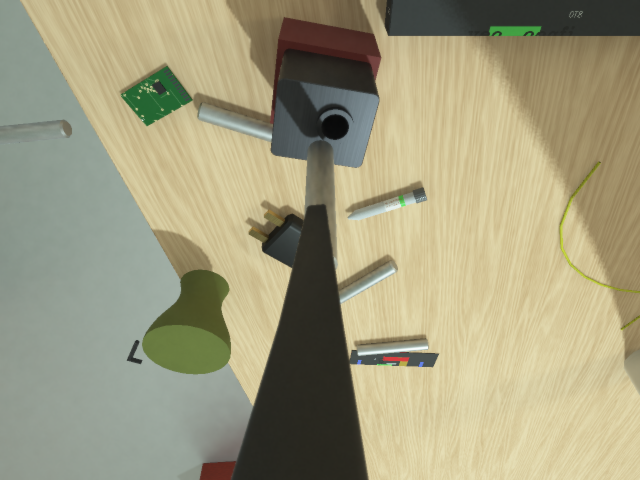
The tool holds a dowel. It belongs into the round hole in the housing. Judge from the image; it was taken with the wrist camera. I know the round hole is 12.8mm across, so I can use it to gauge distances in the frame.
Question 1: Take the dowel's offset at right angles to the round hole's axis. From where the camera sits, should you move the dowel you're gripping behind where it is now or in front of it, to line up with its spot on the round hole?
In front
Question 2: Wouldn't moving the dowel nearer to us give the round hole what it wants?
Yes
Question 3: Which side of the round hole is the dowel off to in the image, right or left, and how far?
Left, 6.9 mm
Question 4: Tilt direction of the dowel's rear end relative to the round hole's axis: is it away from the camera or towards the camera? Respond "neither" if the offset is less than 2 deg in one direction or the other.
neither
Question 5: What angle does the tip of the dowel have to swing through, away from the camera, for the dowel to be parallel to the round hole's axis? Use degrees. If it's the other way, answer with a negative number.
0
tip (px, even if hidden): [320, 150]
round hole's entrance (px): [335, 127]
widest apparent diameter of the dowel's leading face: 20 px
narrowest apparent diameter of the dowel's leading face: 18 px
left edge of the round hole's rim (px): [321, 127]
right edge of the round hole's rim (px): [348, 126]
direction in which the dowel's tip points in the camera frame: [0.00, -0.67, 0.75]
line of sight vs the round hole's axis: 27 deg
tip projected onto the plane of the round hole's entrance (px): [320, 142]
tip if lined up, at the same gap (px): [335, 135]
